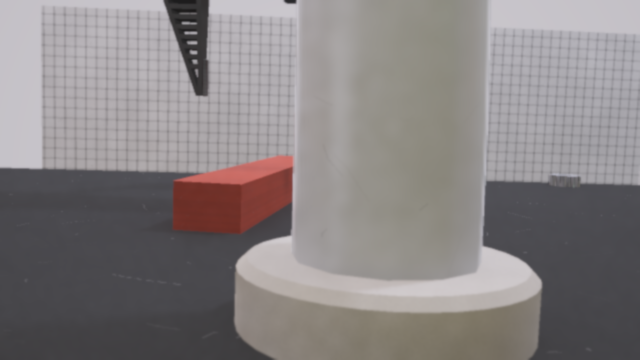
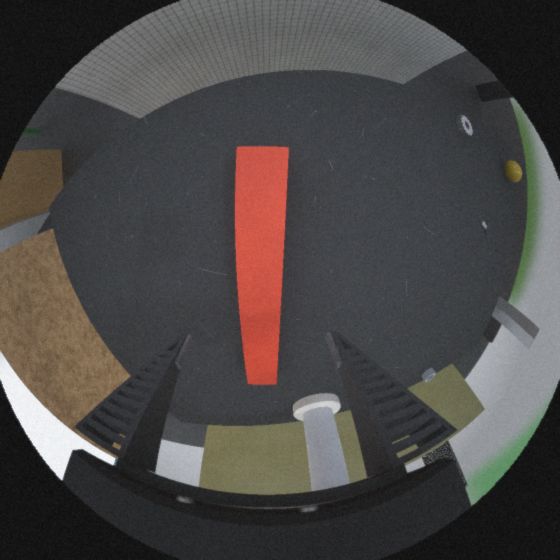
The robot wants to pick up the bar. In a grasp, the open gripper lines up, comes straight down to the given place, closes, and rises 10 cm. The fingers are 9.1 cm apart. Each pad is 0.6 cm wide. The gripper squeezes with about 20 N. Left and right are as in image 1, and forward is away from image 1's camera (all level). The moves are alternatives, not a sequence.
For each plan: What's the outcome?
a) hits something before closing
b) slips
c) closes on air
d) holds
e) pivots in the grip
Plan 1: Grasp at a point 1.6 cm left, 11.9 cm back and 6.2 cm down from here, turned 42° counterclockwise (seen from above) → b
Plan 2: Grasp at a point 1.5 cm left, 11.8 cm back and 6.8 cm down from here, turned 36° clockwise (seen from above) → e
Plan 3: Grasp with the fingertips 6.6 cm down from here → d
